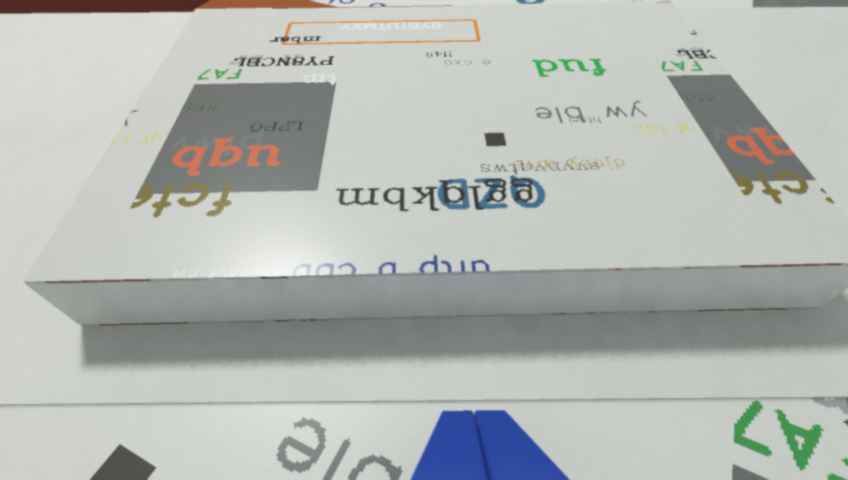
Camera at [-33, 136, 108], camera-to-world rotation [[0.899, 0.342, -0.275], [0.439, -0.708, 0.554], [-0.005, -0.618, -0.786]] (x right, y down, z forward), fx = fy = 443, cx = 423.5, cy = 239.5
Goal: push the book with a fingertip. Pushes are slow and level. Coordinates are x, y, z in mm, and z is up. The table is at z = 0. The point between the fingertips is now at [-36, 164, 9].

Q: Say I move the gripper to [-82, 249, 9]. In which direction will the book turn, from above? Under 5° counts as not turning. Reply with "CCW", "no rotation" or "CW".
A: no rotation

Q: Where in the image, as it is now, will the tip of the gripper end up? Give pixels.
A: [441, 136]

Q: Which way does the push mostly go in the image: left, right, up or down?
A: up

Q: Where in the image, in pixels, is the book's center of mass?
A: [441, 127]
